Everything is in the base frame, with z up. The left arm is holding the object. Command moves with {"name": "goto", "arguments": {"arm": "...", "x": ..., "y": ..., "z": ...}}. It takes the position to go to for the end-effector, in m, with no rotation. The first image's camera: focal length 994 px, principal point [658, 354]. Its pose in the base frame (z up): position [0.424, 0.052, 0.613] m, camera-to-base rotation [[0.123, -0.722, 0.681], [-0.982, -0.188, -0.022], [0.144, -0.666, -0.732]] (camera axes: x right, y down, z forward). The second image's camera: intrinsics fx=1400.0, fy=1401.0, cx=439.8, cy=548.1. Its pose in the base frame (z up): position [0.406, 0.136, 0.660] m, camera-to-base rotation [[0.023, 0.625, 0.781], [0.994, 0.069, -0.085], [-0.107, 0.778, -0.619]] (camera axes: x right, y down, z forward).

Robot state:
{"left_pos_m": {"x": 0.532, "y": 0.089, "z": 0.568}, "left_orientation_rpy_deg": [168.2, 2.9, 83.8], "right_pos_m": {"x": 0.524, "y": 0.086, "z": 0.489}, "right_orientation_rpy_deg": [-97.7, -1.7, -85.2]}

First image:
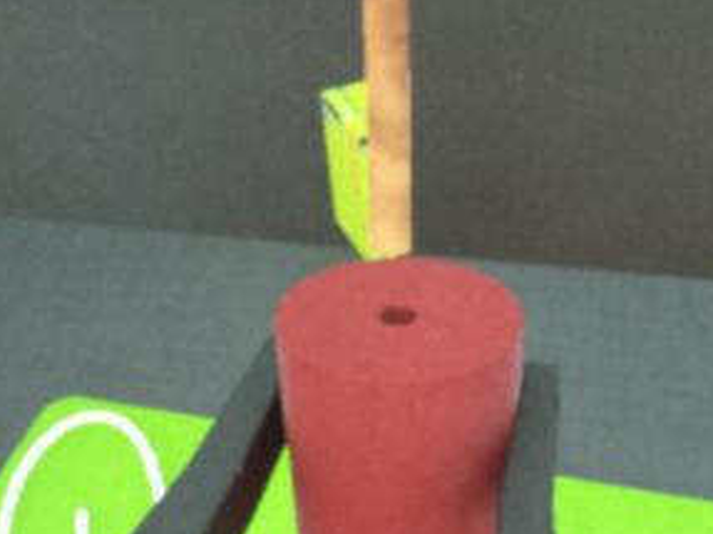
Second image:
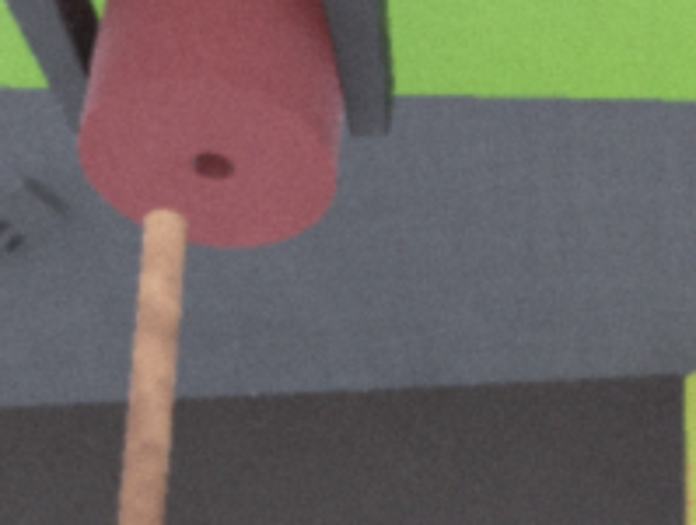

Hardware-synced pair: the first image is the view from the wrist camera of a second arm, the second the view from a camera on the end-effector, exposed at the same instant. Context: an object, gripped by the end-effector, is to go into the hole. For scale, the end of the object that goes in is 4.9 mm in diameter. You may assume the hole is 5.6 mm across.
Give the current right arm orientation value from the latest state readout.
[-97.7, -1.7, -85.2]

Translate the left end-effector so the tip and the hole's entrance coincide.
{"name": "goto", "arguments": {"arm": "left", "x": 0.537, "y": 0.090, "z": 0.551}}

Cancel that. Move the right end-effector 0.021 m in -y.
{"name": "goto", "arguments": {"arm": "right", "x": 0.524, "y": 0.065, "z": 0.489}}
